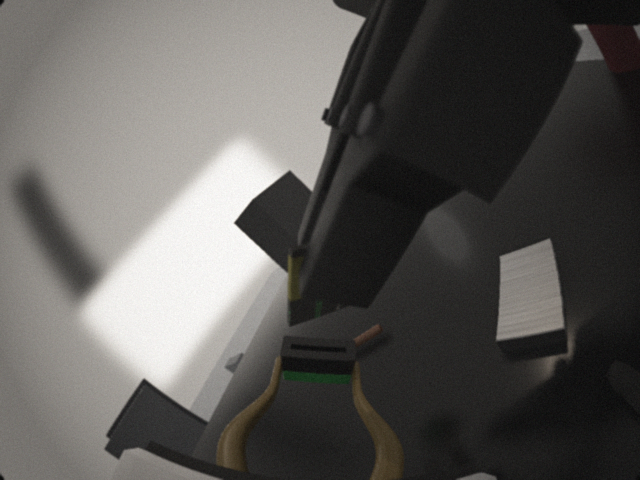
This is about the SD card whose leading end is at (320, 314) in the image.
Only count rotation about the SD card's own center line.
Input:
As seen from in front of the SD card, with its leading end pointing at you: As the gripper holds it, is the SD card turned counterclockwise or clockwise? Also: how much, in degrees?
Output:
clockwise, 22.8°
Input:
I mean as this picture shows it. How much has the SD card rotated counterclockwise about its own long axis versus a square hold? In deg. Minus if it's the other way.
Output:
22.8
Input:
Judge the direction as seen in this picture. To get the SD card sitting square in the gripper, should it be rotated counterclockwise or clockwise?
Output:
clockwise
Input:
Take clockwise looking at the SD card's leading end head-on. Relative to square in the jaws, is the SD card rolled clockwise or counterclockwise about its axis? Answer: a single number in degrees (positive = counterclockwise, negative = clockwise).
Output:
-22.8
